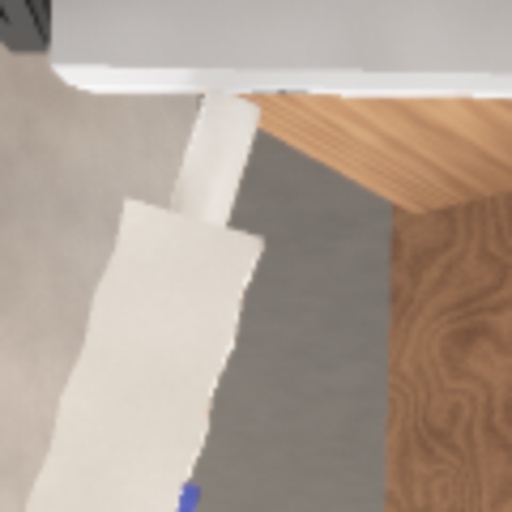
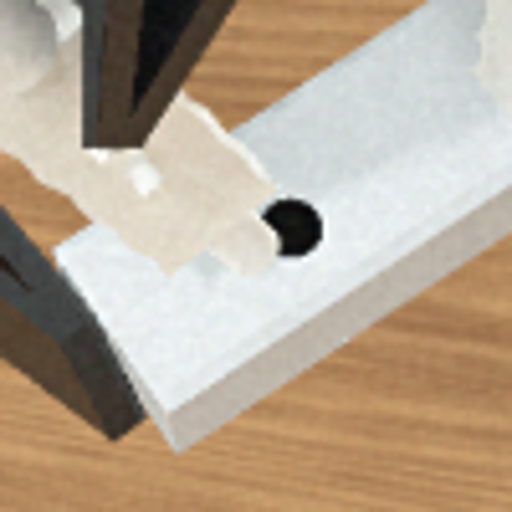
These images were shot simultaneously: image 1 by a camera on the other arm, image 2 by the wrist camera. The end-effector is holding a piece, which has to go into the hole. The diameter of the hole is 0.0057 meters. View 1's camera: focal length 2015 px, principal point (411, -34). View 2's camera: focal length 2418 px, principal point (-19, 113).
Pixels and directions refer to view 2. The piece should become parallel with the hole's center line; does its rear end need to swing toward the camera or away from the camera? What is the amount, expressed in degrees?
toward, 1°
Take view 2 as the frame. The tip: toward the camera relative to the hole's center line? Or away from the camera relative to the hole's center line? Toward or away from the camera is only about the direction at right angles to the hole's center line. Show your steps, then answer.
View 2: tip at (252, 249), hole at (290, 228)
View 1: tip at (233, 100), hole at (280, 91)
Let g be the gap along the axis, d the offset away from view 2's camera, and s the offset to the right in view 2
s ≈ -3.5 mm
In view 2 it looks -1.6 mm out along the axis: 0.33 g + 0.94 d + 0.02 s = -1.6
In view 1 it looks 0.8 mm out along the axis: 1.0 g - 0.03 d + 0.02 s = 0.8
Solving: g = 0.8 mm, d = -1.9 mm
=> toward
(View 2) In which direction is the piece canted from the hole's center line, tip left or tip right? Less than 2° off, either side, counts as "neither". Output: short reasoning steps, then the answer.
Tip at (252, 249)
30 mm back along its center line: (114, 134)
If it were straight, that would be at (238, 122)
The difference has a component of 125.5 px left
At about 13.21 px/mm, that's 125.5 / 13.21 = 9.5 mm
Its rear end leans asin(9.5 / 30) = 18° that way, so its tip points right
=> right
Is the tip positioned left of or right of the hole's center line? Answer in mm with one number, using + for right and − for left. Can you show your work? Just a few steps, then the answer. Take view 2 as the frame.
Tip at (252, 249), hole at (290, 228)
Gap along the axis ≈ 0.8 mm
Pushed straight in, it lands at (252, 252)
Its miss has a component of 39.9 px left
Scale that way ≈ 11.56 px/mm
Offset = 39.9 / 11.56 = 3.5 mm
=> -3.5
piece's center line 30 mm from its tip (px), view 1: (123, 450)
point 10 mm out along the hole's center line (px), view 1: (278, 210)
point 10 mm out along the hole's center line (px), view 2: (288, 189)
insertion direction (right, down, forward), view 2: [0.14, 0.37, 0.92]
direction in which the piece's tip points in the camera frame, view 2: [0.44, 0.34, 0.83]
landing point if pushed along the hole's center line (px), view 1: (234, 90)
